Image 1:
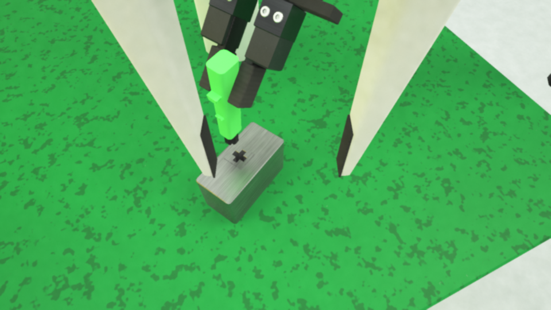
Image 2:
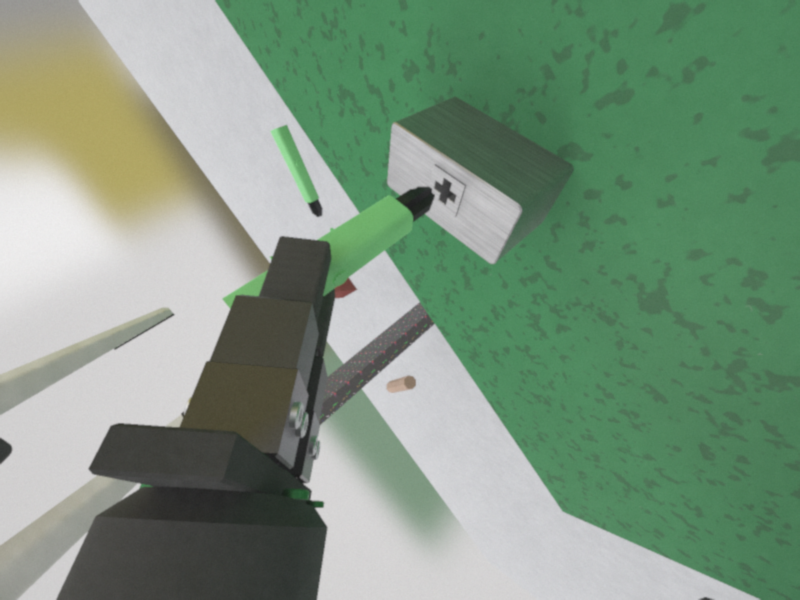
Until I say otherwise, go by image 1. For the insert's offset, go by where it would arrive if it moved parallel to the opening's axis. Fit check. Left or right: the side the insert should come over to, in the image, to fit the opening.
Right
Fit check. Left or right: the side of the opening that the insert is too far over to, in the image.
Left
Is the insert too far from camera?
Yes
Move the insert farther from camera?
No
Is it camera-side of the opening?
No.
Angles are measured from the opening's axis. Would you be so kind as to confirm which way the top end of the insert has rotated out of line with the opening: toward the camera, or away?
Toward
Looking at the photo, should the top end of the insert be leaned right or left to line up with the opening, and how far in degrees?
Left, 3°
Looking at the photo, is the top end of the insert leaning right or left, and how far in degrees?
Right, 3°
